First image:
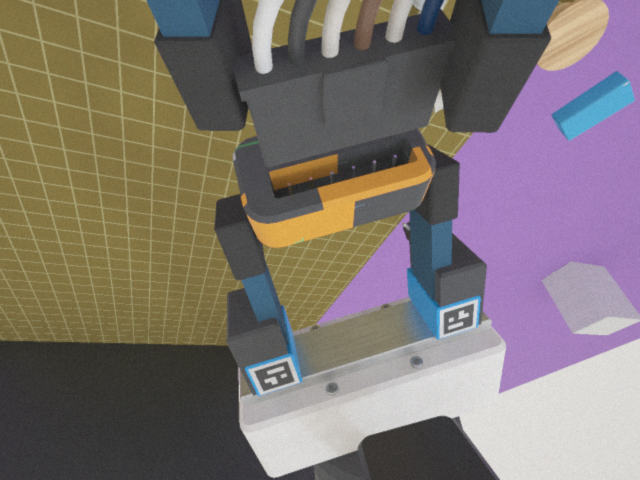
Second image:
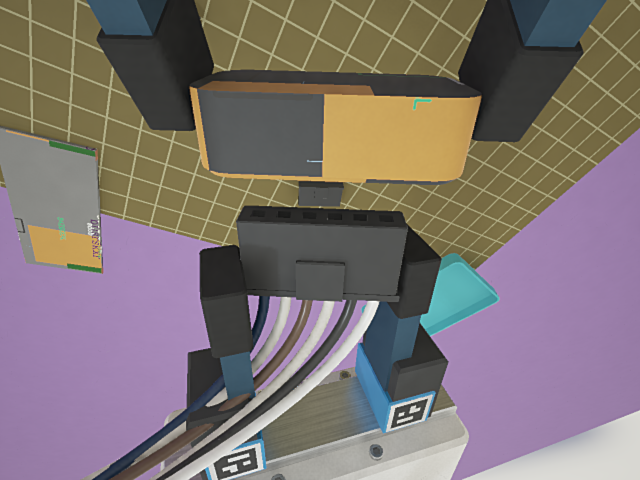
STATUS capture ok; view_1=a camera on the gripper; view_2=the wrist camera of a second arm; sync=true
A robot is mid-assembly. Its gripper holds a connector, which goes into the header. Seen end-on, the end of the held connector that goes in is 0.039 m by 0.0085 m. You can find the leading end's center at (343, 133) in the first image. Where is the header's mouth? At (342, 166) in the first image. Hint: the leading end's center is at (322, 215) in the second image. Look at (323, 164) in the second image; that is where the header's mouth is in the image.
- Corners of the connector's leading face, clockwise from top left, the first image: (258, 140), (414, 101), (429, 126), (266, 168)
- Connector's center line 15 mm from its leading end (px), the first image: (345, 79)
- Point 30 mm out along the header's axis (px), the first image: (345, 68)
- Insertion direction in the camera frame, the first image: [0.04, 0.43, 0.90]
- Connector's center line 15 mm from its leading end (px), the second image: (320, 267)
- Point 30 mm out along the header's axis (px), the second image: (320, 275)
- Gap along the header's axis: 12.5 mm
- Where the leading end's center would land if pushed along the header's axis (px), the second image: (323, 164)
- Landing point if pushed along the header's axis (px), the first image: (342, 166)
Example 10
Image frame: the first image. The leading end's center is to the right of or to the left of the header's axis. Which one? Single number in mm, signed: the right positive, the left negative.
0.0
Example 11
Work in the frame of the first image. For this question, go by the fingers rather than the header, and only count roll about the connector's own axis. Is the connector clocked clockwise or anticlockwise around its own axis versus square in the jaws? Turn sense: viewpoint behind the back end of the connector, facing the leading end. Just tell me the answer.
Anticlockwise
